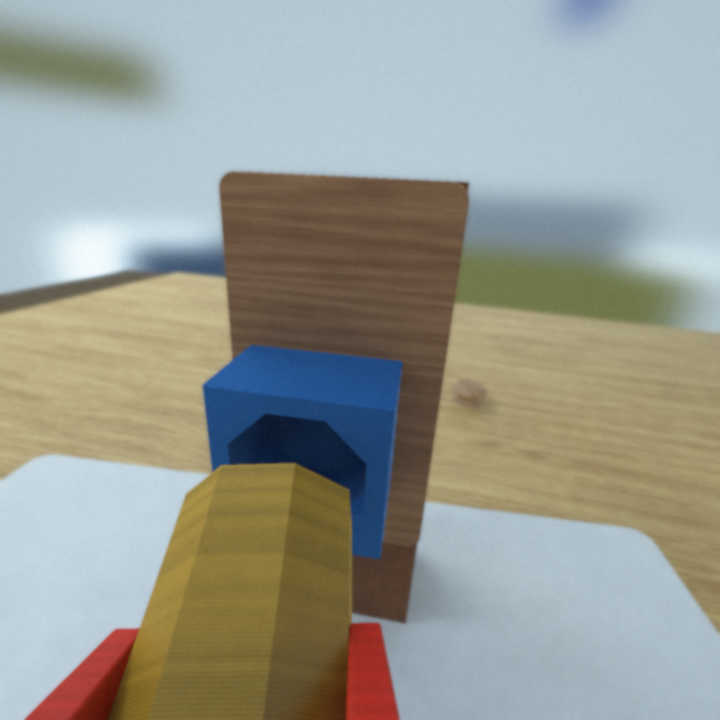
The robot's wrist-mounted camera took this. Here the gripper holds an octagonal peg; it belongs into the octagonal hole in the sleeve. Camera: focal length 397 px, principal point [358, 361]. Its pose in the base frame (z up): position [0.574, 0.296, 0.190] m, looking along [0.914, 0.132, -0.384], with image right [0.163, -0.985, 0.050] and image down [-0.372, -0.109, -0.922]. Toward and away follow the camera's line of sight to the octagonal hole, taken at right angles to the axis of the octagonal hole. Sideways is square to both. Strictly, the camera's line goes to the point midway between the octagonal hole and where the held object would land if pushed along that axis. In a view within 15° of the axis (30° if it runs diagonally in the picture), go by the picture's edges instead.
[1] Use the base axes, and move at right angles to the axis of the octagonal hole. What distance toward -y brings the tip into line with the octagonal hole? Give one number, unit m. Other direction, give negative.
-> 0.001
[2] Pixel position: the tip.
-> [273, 509]
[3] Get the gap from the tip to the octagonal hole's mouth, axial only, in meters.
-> 0.014 m
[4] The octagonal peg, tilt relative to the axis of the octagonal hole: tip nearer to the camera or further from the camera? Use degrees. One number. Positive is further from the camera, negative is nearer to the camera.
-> -14
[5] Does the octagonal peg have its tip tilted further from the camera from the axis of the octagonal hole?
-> No
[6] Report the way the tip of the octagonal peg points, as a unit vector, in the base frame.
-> [0.93, 0.18, 0.32]
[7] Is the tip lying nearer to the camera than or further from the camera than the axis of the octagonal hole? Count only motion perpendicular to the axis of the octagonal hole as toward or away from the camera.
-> Nearer
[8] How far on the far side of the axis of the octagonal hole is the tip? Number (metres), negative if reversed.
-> -0.001
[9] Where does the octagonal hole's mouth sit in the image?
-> [295, 478]
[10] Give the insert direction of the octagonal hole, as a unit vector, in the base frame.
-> [1.00, 0.00, 0.00]
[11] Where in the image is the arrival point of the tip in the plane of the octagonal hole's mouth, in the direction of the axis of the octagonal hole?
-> [291, 473]
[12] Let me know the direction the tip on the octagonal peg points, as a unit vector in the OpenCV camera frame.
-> [-0.01, -0.66, 0.75]
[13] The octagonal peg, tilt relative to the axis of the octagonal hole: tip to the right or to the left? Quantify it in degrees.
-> Left, 17°
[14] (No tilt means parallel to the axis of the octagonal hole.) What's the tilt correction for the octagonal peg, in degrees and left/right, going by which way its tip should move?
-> 17° right
